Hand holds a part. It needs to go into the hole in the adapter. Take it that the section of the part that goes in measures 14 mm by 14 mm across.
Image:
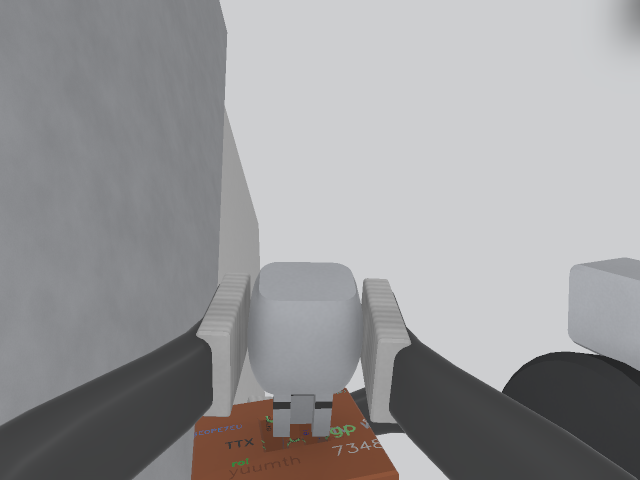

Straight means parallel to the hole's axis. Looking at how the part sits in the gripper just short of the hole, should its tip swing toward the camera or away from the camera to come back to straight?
Its tip should swing 20° toward the camera.
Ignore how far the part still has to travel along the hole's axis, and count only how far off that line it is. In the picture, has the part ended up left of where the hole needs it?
No
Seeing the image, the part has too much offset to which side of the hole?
The right
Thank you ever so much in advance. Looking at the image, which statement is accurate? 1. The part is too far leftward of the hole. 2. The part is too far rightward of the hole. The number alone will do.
2
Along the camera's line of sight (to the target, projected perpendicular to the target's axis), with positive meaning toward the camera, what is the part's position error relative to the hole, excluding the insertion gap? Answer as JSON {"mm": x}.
{"mm": -1.0}
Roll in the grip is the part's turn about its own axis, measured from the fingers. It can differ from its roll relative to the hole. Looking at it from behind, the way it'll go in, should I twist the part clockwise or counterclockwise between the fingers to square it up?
clockwise
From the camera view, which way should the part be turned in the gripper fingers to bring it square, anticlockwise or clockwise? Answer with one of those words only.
clockwise
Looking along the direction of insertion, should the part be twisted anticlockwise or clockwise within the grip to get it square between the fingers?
clockwise
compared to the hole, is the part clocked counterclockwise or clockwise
clockwise
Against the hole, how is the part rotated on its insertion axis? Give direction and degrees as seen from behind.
Clockwise 9°
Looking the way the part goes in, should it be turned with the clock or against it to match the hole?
Against it
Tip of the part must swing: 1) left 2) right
2
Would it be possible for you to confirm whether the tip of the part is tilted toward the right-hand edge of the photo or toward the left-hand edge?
It is tilted toward the left-hand edge.
